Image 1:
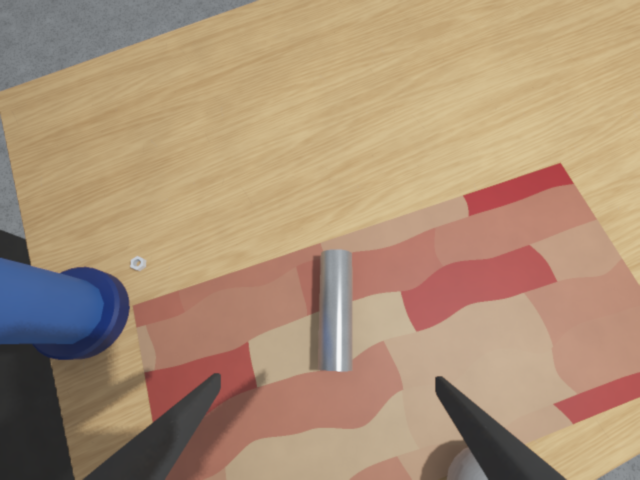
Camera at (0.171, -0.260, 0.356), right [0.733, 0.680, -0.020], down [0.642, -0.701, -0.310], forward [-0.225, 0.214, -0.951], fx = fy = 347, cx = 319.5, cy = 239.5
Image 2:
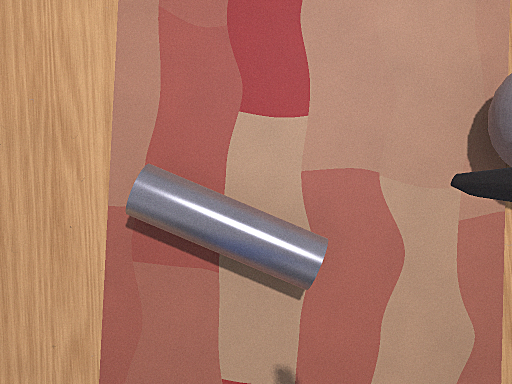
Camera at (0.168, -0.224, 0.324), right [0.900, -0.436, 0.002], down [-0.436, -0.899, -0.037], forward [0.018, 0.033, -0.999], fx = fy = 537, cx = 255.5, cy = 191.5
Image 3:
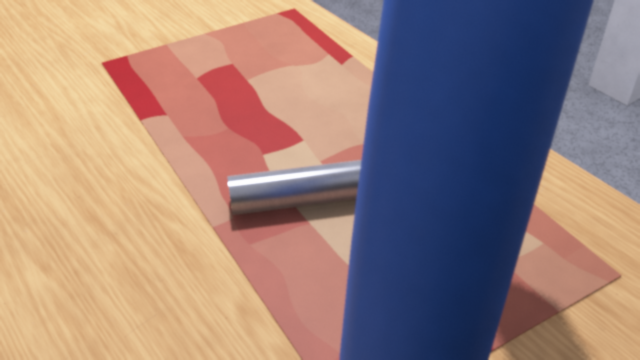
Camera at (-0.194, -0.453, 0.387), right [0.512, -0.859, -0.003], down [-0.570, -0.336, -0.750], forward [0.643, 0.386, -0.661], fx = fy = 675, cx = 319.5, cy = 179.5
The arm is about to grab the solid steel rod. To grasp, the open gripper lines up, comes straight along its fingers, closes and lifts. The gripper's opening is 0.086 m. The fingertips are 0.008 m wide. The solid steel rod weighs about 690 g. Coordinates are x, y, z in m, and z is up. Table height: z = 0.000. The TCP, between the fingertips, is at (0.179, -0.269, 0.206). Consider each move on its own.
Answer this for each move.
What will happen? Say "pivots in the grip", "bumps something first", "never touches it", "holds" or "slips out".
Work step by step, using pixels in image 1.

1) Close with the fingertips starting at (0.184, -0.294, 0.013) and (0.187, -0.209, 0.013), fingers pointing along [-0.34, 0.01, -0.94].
Open fingertips: (312, 391) and (375, 323)
Their height above the table: 0.013 m
Way in: clear.
The fingers overlap it by 0.019 m from their tips.
They meet a corner or a slope.
That's too steep for friction to hold.
Answer: slips out

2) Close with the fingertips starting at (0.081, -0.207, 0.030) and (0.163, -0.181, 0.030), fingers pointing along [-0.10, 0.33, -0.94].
Open fingertips: (296, 245) and (377, 282)
Their height above the table: 0.030 m
Way in: clear.
The fingers overlap it by 0.003 m from their tips.
They meet a corner or a slope.
That's too steep for friction to hold.
Answer: slips out

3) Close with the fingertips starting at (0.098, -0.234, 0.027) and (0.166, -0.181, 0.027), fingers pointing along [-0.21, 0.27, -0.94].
Open fingertips: (290, 277) and (379, 285)
Their height above the table: 0.027 m
Way in: clear.
The fingers overlap it by 0.007 m from their tips.
They meet a corner or a slope.
That's too steep for friction to hold.
Answer: slips out

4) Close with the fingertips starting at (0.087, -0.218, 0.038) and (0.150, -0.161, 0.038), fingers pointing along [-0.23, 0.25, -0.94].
Open fingertips: (291, 255) and (382, 256)
Their height above the table: 0.038 m
Way in: clear.
Between the pads: nothing. They close 0.006 m short of it.
Answer: never touches it

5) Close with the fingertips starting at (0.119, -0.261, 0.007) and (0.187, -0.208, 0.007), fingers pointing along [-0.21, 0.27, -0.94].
Open fingertips: (288, 315) and (375, 323)
Their height above the table: 0.007 m
Way in: clear.
The fingers overlap it by 0.028 m from their tips.
Width at the pads: 0.032 m
Once gripped, the pads press on it head-on.
Weight: about 690 g
Center of mass: (335, 309)
The pads can hold that.
Answer: holds

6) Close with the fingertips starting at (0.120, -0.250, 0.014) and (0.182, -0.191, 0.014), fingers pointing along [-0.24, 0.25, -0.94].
Open fingertips: (295, 307) and (383, 306)
Their height above the table: 0.014 m
Way in: clear.
The fingers overlap it by 0.021 m from their tips.
Width at the pads: 0.031 m
Once gripped, the pads press on it head-on.
Weight: about 690 g
Center of mass: (335, 309)
The pads can hold that.
Answer: holds
